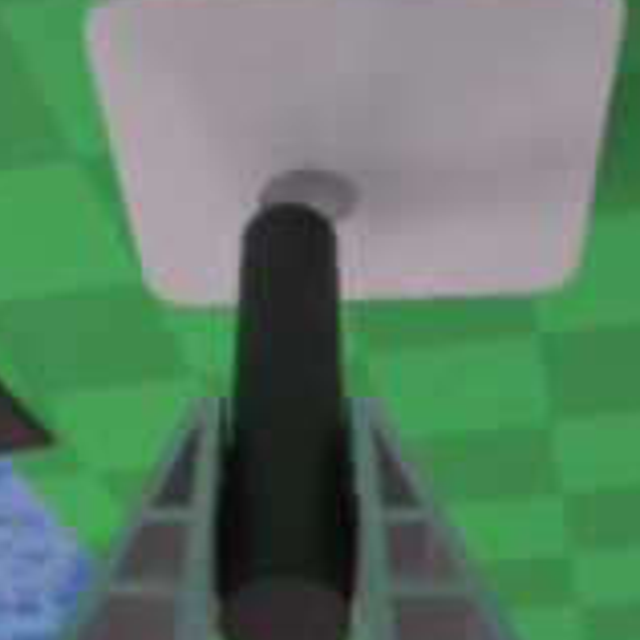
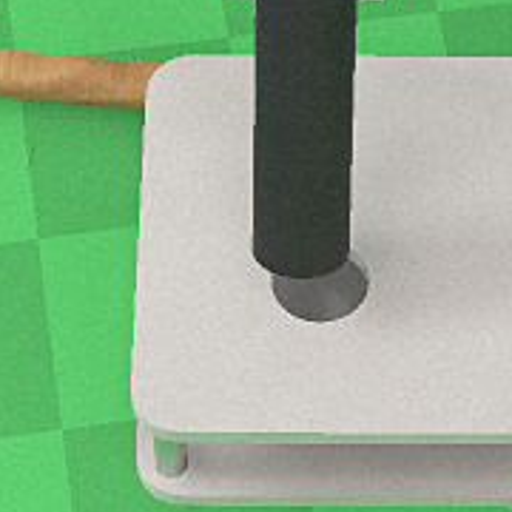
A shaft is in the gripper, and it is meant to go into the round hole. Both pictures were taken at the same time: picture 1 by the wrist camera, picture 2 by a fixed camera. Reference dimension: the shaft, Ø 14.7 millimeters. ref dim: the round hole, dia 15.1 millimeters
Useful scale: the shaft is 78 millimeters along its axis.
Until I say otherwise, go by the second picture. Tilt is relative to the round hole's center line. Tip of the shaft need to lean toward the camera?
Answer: No
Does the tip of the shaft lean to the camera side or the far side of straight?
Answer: It leans to the camera side, by 21°.
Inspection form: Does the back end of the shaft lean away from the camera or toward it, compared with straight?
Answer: The back end leans 21° away from the camera.
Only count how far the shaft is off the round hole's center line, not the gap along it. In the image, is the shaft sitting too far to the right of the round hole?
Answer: No
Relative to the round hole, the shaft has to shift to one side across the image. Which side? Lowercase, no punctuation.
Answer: right
